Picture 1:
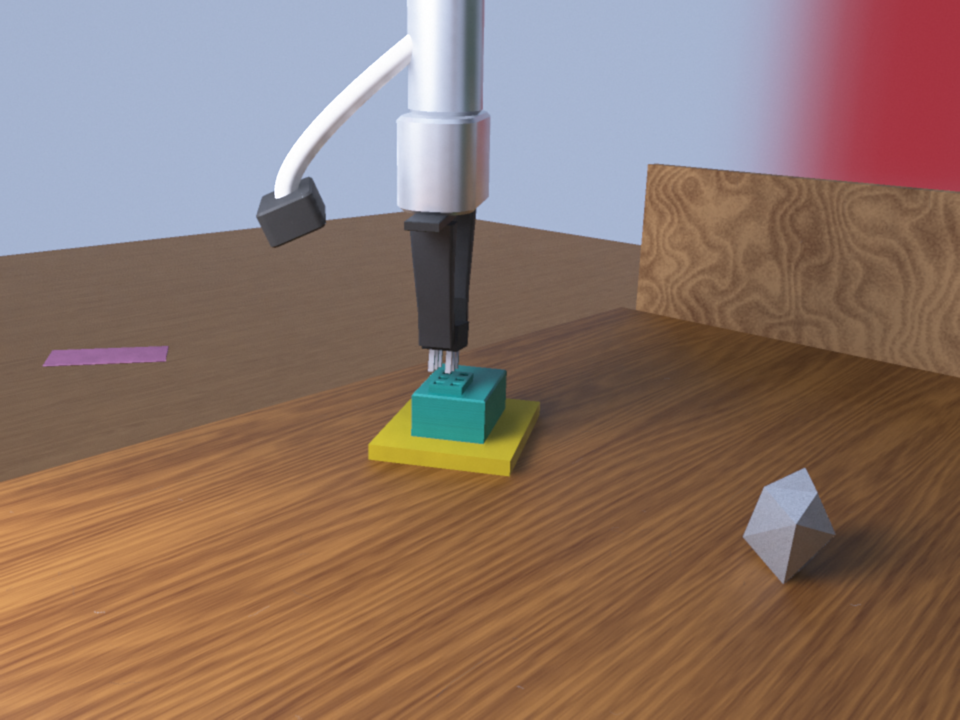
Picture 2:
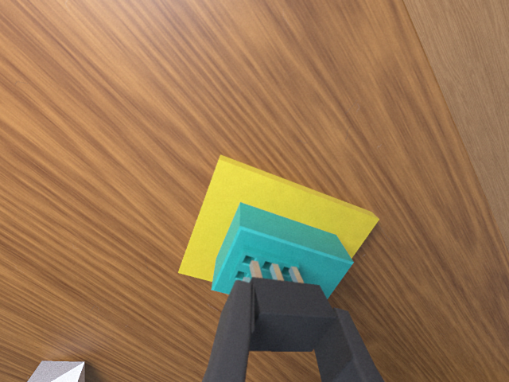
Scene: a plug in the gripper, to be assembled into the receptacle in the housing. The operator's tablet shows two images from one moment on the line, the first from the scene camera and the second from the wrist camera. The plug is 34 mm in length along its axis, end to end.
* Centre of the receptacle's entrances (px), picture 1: (451, 378)
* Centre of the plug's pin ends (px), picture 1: (443, 369)
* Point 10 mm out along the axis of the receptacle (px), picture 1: (451, 364)
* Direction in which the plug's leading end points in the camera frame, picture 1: [-0.07, 0.99, 0.13]
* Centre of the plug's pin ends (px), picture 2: (269, 274)
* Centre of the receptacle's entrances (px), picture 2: (264, 274)
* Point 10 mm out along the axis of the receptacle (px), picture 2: (265, 287)
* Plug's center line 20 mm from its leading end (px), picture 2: (279, 306)
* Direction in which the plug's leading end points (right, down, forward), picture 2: [-0.19, -0.46, 0.87]
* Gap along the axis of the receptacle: 5.9 mm
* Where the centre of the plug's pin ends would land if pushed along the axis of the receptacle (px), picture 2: (268, 266)
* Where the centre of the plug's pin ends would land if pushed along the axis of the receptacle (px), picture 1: (443, 377)
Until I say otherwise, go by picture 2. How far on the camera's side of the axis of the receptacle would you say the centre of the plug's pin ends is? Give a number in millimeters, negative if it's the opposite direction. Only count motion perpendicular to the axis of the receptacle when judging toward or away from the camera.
5.2
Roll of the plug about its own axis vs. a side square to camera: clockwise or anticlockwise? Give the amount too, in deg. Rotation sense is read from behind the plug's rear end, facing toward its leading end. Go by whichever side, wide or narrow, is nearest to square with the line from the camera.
35 degrees clockwise
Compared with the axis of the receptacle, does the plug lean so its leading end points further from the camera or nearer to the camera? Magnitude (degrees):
5 degrees nearer
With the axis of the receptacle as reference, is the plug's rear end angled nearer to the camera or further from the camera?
Further
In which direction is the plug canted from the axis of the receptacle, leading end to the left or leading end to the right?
Left
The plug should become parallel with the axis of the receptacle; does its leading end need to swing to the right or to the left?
Right
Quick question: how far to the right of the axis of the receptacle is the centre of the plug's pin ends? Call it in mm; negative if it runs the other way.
3.0
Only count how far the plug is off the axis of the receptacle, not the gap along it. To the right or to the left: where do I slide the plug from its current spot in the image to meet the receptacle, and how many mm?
To the left, 3.0 mm
